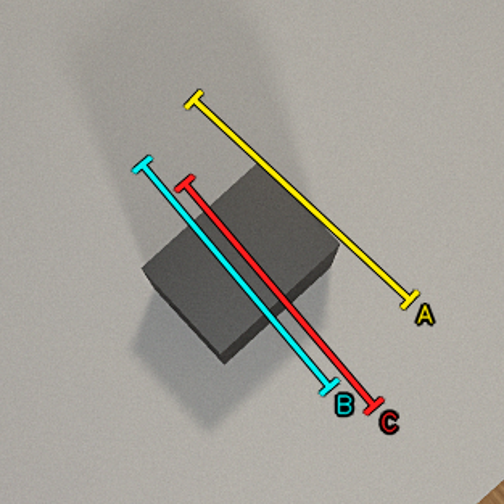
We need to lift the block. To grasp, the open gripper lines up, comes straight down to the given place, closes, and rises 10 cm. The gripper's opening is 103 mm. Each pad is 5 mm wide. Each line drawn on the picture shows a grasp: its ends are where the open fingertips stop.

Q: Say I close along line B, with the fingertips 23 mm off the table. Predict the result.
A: It's held firmly, and lifts cleanly.
